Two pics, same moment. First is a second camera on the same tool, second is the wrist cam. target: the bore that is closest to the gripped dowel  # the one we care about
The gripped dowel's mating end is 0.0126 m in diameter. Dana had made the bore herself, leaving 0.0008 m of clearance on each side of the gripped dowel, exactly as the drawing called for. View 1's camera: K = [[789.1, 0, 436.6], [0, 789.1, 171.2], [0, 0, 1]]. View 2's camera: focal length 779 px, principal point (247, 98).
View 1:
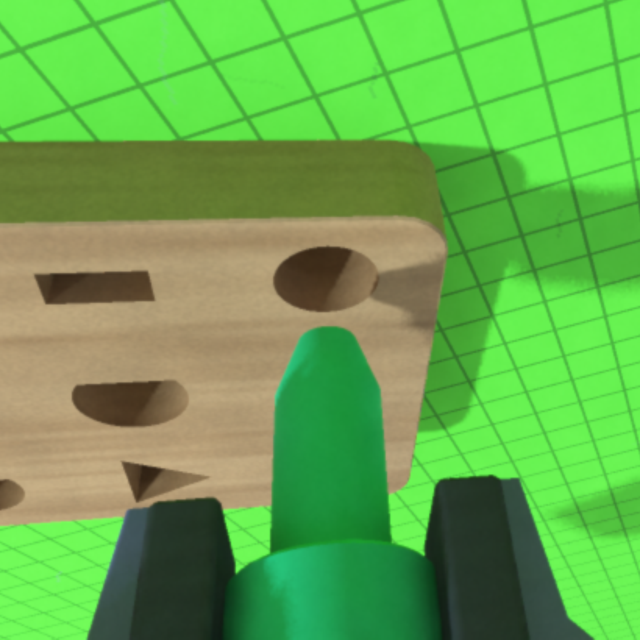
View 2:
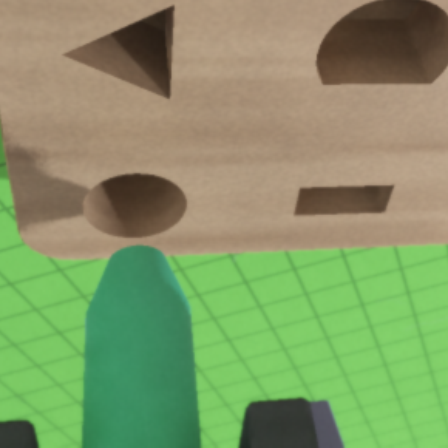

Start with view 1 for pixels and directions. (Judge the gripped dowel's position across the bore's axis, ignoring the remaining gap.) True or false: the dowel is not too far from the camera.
False
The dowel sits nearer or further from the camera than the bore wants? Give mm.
Further, 1 mm.
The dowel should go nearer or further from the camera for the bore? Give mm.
Nearer, 1 mm.
